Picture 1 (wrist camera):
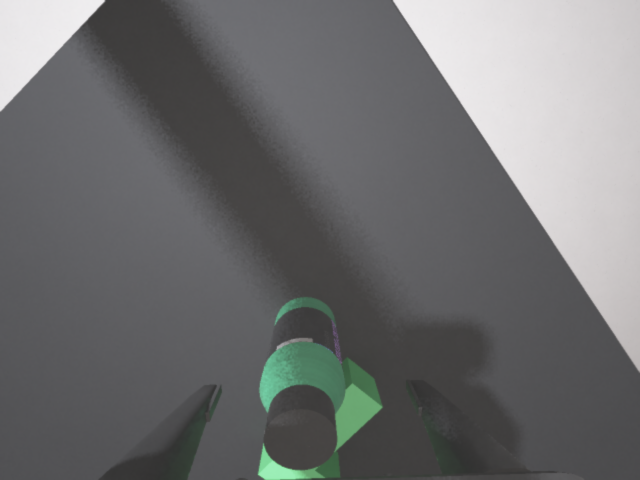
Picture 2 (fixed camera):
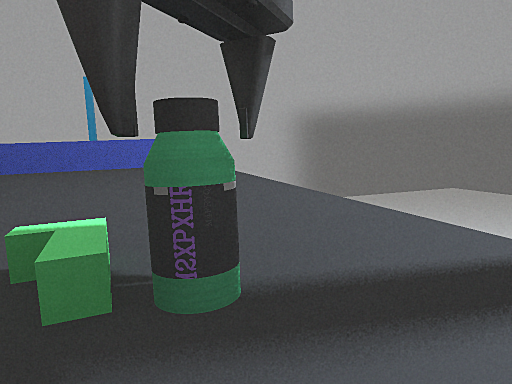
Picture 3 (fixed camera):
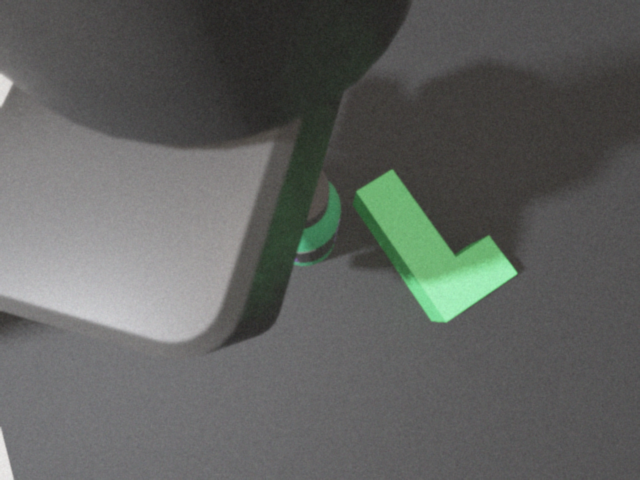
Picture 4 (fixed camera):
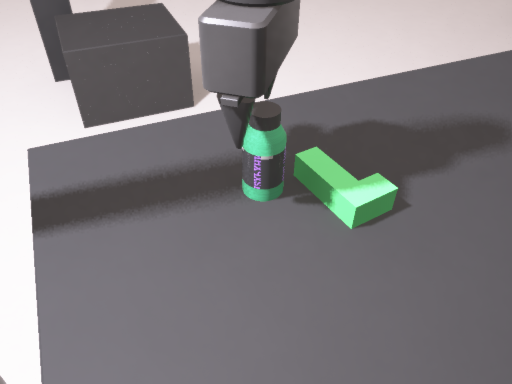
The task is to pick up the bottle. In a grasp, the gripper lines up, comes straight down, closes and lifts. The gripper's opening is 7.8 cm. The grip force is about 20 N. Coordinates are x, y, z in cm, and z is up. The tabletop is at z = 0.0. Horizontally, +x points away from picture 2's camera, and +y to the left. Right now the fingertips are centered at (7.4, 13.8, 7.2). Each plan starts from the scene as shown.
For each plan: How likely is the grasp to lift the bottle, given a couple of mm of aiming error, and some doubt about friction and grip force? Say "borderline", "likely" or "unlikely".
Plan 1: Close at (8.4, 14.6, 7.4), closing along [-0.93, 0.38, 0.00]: likely
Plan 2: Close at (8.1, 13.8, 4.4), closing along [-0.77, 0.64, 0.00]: borderline
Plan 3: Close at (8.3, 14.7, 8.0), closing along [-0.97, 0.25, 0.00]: likely
